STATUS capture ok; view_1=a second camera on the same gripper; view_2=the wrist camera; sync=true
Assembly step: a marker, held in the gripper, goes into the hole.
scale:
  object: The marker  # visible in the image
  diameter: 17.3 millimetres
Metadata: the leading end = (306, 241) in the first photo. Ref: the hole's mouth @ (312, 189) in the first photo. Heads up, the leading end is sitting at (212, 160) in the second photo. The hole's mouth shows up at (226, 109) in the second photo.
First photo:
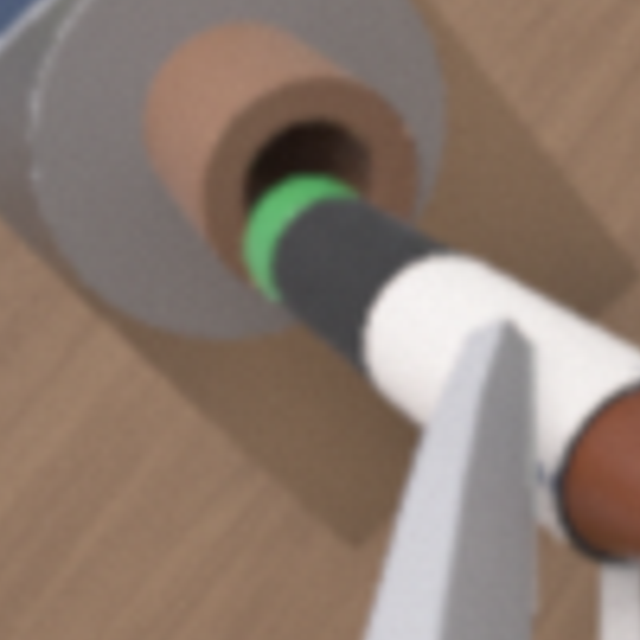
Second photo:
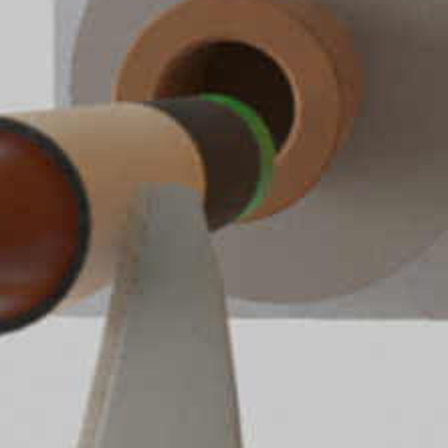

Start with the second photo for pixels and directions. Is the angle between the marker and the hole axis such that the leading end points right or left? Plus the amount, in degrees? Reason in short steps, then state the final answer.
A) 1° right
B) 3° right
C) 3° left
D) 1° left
Leading end at (212, 160)
50 mm back along its center line: (104, 190)
If it were straight, that would be at (128, 233)
The difference has a component of 24.2 px left
At about 9.89 px/mm, that's 24.2 / 9.89 = 2.4 mm
Its rear end leans asin(2.4 / 50) = 3° that way, so its leading end points right
Final answer: B
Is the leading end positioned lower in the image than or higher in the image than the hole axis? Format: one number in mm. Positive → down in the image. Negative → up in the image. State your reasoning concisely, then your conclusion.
Leading end at (212, 160), hole at (226, 109)
Gap along the axis ≈ 11.1 mm
Pushed straight in, it lands at (225, 148)
Its miss has a component of 39.9 px down in the image
Scale that way ≈ 7.09 px/mm
Offset = 39.9 / 7.09 = 5.6 mm
Final answer: 5.6
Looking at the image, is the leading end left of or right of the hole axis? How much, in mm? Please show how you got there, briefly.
Leading end at (212, 160), hole at (226, 109)
Gap along the axis ≈ 11.1 mm
Pushed straight in, it lands at (225, 148)
Its miss has a component of 1.4 px left
Scale that way ≈ 7.06 px/mm
Offset = 1.4 / 7.06 = 0.2 mm
Final answer: 0.2 mm left
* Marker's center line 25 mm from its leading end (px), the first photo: (377, 291)
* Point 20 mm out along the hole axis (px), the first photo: (360, 235)
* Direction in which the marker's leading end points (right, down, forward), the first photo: [-0.48, -0.19, 0.86]
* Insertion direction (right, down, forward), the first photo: [-0.44, -0.28, 0.85]
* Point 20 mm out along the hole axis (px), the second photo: (201, 126)
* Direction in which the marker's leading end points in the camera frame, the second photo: [0.08, 0.08, 0.99]
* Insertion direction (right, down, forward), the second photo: [0.03, 0.00, 1.00]
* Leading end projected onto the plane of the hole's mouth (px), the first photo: (282, 215)
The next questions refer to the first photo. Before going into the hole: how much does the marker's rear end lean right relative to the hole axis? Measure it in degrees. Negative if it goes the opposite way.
2
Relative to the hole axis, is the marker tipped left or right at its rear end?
Right
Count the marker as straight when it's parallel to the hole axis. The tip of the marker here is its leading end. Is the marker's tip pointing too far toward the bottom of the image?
Yes
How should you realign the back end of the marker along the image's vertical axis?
Tilt it down
